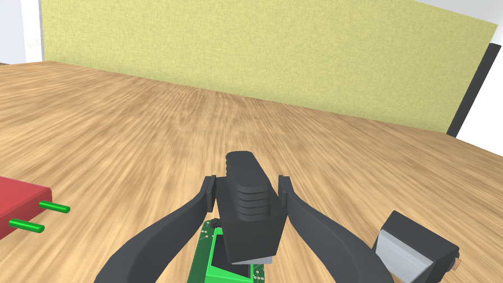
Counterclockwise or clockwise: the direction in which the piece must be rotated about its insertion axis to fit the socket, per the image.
clockwise

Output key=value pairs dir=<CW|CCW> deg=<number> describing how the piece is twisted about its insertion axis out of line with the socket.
dir=CCW deg=13

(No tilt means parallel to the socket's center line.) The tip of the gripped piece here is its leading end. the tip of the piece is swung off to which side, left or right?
right

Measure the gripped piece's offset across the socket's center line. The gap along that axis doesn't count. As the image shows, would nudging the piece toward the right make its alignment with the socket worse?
Yes

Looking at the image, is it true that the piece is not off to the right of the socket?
No

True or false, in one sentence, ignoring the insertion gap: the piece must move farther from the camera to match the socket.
False, it must not move farther from the camera.

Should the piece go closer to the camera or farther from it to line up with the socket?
Closer

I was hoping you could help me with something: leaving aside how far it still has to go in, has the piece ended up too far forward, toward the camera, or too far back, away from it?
back
